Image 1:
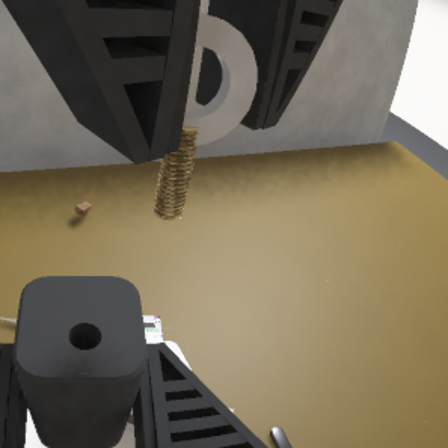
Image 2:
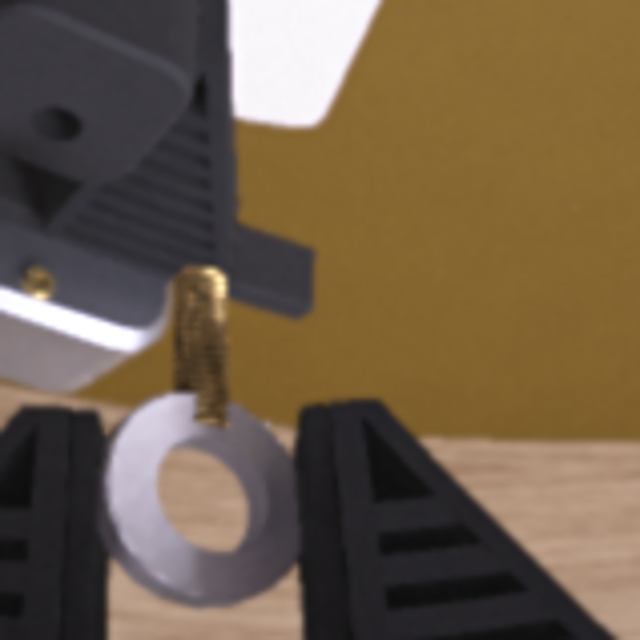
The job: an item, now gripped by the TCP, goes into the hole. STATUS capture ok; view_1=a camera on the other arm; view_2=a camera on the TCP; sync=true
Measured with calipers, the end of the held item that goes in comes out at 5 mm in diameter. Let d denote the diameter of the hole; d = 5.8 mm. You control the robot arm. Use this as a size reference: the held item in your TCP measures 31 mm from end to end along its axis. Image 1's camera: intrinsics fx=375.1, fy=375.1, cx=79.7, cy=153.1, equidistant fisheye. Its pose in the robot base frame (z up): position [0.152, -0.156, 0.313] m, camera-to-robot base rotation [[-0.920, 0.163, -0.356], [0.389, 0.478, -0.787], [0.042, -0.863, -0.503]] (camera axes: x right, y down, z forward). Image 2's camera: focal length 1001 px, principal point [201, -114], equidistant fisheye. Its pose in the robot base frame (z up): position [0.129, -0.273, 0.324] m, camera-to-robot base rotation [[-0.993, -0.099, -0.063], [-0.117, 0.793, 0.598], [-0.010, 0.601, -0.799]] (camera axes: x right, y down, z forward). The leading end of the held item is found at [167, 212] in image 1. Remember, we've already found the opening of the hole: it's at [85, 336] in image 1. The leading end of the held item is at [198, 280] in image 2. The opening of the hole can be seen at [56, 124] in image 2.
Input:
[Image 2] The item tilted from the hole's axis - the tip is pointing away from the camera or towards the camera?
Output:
away
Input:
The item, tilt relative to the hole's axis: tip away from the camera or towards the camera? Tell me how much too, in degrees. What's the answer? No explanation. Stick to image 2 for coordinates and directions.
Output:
2° away
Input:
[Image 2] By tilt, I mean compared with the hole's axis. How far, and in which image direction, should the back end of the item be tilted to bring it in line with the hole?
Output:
4° to the left
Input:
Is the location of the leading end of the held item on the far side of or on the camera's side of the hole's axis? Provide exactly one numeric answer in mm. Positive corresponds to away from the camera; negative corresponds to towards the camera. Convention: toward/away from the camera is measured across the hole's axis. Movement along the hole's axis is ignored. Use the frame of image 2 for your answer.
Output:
-4.5
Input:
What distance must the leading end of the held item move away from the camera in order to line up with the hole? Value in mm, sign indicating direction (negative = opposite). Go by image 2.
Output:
+4.5
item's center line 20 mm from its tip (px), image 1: [189, 92]
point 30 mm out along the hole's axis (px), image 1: [87, 203]
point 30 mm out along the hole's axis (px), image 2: [9, 373]
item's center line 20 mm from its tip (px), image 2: [203, 480]
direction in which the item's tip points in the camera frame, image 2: [-0.02, -0.57, 0.82]
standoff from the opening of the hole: 20.0 mm
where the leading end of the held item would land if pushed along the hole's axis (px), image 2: [209, 117]
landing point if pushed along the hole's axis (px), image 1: [152, 290]
